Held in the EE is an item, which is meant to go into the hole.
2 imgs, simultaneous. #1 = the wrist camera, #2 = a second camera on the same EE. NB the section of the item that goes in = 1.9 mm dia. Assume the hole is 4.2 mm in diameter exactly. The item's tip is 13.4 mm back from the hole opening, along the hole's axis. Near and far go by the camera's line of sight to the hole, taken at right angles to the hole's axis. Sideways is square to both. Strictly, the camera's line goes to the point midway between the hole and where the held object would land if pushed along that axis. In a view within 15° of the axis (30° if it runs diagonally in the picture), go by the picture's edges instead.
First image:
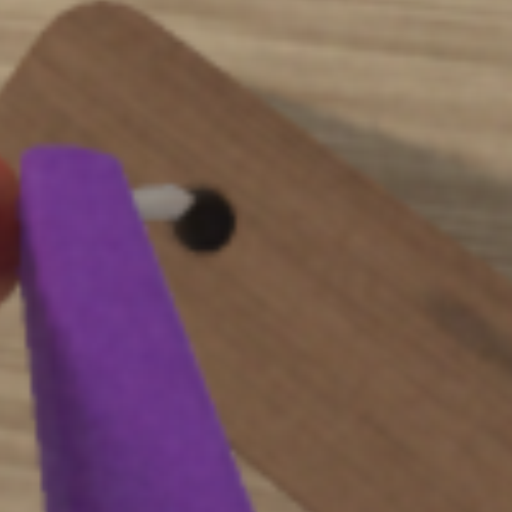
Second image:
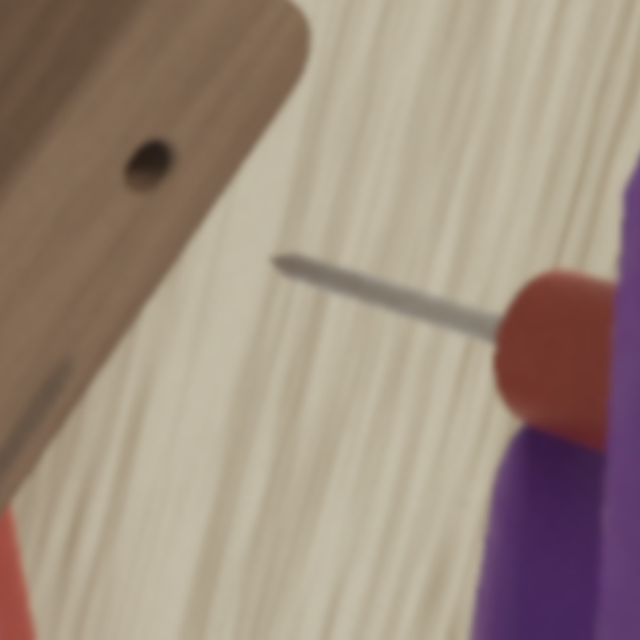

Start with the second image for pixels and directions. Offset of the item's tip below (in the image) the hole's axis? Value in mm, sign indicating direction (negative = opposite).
0.5
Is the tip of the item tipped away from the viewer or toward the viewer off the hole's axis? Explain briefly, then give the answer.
If it were straight, the item would be seen about 50° from end-on
It's seen about 35° from end-on
Its rear end leans 50 - 35 = 15° toward the viewer, so its tip points away from the viewer
Answer: away
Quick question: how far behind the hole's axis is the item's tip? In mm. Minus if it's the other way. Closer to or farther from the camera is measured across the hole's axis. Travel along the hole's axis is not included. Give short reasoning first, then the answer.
Tip at x=269, y=258, hole at x=150, y=168
Gap along the axis ≈ 13.4 mm
Pushed straight in, it lands at x=152, y=179
Its miss has a component of 7.3 px away from the viewer
Scale that way ≈ 9.4 px/mm
Offset = 7.3 / 9.4 = 0.8 mm
Answer: 0.8
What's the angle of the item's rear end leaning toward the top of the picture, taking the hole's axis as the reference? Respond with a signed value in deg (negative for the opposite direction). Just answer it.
9
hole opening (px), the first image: x=202, y=220
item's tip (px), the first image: x=191, y=199
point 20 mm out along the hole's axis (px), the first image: x=162, y=195
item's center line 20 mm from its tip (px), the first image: x=42, y=217
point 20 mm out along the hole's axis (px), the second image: x=330, y=290
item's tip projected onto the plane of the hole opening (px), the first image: x=216, y=215
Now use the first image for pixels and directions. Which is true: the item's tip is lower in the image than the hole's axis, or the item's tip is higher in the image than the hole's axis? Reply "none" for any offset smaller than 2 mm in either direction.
none
